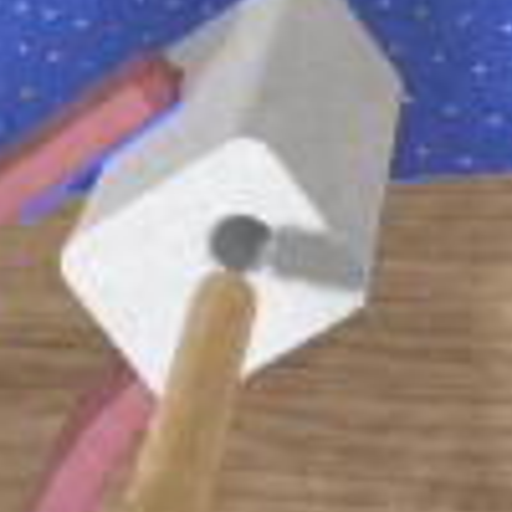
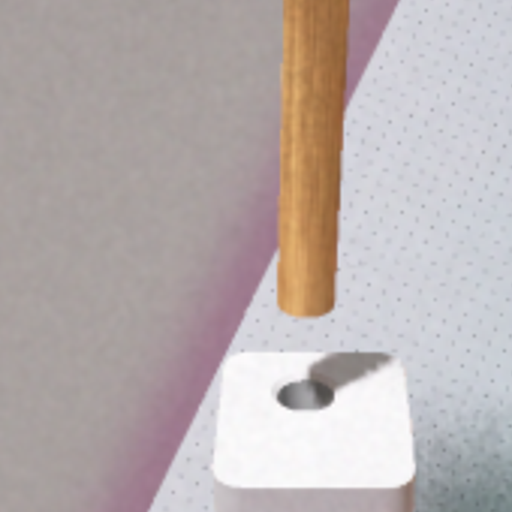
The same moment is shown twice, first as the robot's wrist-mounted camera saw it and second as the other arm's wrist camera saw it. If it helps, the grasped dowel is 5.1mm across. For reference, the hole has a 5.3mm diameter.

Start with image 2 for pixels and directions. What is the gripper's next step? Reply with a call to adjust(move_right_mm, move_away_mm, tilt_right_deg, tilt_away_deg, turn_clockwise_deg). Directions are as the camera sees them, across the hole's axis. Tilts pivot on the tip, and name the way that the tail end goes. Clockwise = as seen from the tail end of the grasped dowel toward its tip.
adjust(0.0, 0.0, -2, 1, 0)
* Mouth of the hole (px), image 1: (241, 247)
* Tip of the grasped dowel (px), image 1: (225, 300)
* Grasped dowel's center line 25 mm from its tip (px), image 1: (174, 483)
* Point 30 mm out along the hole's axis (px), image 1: (183, 436)
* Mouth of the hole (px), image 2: (305, 391)
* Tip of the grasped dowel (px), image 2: (305, 302)
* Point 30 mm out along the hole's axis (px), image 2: (305, 81)
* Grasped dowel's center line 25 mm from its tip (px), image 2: (315, 30)
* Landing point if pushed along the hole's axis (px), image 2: (305, 391)
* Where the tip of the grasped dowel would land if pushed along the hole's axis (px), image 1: (241, 247)
